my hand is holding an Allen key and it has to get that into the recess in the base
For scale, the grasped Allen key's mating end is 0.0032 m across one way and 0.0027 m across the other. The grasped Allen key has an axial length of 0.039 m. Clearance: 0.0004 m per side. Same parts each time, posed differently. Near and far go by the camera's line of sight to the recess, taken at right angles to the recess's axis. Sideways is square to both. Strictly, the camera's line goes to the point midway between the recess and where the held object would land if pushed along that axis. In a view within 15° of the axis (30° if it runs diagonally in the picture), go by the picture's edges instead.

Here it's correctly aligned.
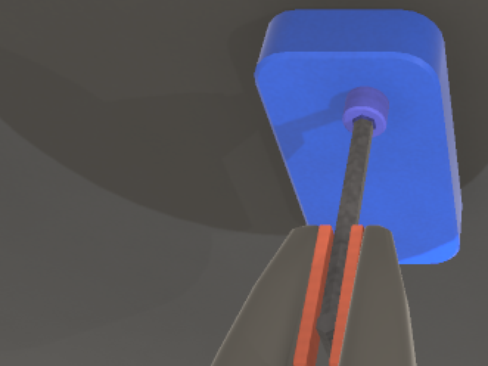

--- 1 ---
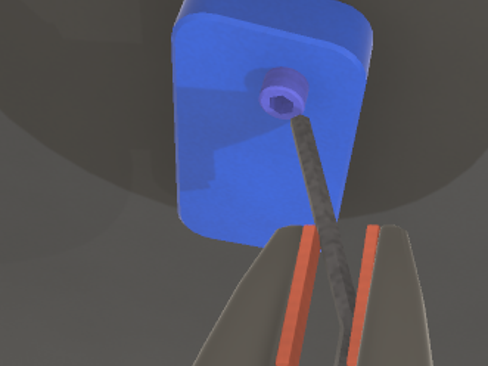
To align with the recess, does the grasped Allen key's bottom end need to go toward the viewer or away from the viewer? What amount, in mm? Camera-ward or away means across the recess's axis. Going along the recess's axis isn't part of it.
0 mm

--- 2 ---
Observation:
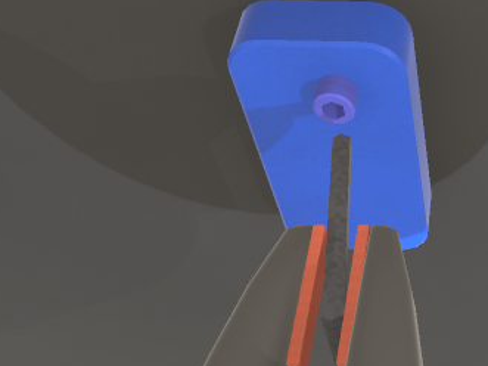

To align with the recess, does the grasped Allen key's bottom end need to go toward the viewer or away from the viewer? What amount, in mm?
0 mm

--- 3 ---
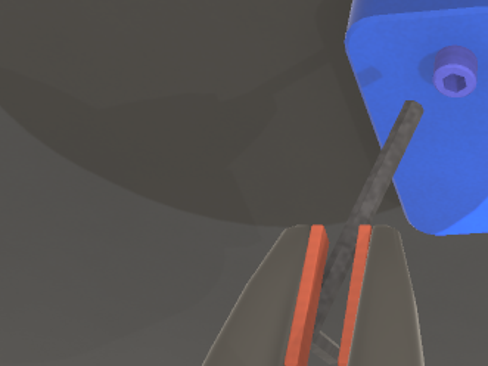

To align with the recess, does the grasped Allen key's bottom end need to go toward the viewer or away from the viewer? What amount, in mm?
1 mm away

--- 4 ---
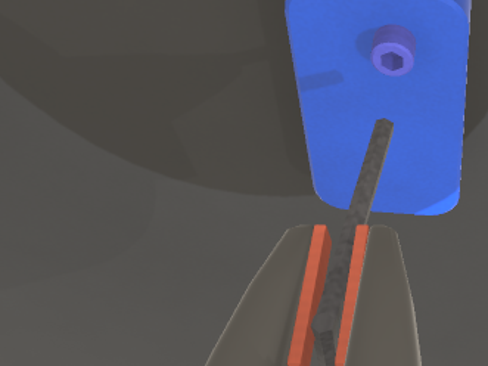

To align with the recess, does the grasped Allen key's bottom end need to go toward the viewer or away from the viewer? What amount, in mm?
4 mm toward

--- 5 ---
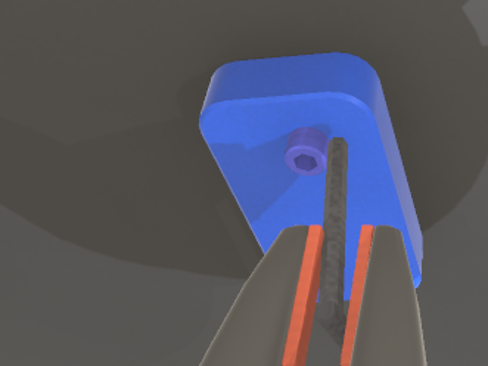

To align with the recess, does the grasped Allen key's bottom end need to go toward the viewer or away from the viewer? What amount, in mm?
6 mm away

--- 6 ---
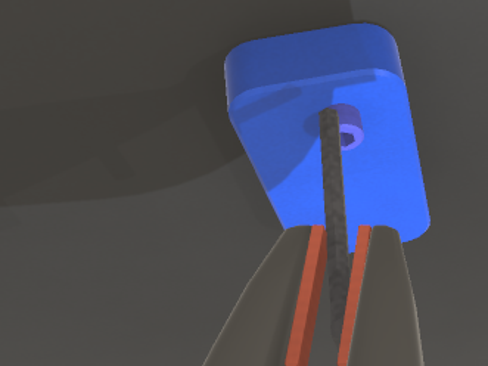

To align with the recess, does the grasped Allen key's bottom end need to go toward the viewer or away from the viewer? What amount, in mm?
10 mm away

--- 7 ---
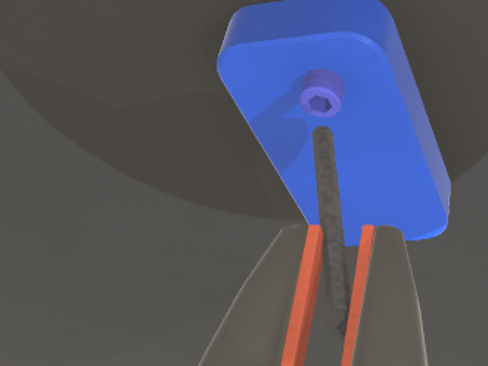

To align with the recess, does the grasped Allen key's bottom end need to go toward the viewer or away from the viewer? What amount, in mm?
3 mm away
